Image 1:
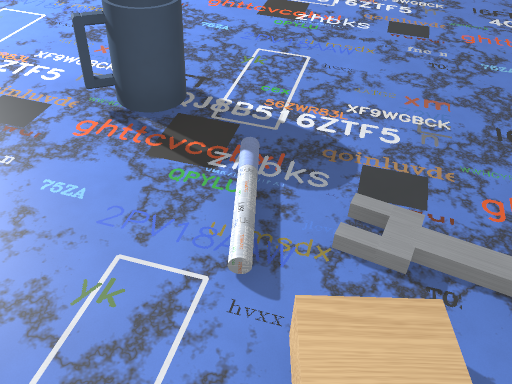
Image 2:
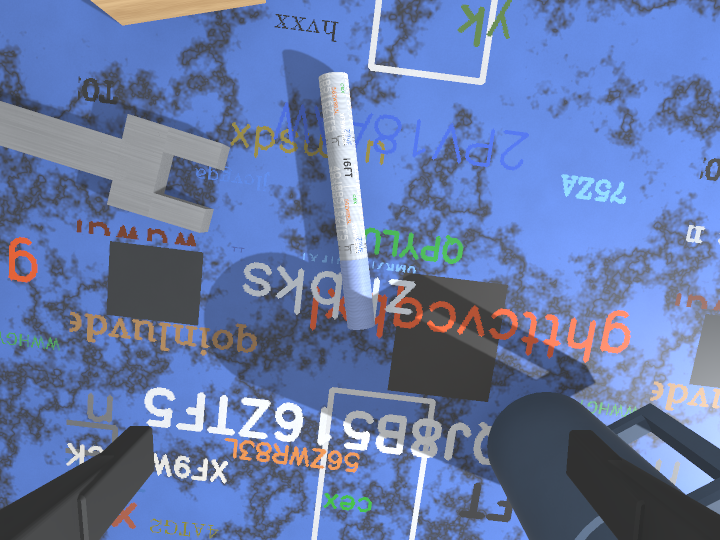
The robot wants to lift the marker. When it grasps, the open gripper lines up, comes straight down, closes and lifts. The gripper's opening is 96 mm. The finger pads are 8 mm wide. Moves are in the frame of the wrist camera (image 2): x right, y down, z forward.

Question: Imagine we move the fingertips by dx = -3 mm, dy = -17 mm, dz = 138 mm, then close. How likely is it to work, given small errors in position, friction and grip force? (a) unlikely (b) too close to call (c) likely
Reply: a

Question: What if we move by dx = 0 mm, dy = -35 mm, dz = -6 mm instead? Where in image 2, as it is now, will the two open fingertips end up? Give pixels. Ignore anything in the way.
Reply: (142, 297) and (579, 302)

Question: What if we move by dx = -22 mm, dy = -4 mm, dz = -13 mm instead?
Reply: (12, 455) and (488, 460)

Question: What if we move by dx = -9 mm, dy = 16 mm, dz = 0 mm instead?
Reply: (116, 516) and (528, 520)
